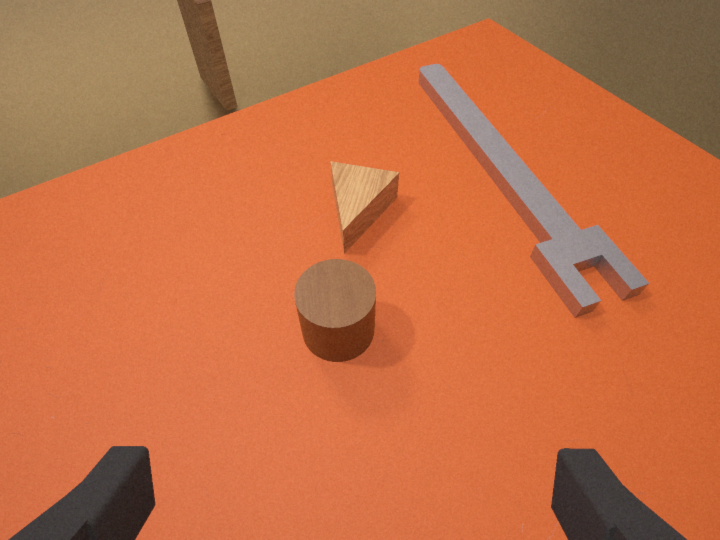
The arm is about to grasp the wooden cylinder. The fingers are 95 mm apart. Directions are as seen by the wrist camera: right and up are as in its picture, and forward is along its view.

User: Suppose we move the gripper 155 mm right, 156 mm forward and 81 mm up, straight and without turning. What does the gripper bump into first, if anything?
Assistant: Nothing
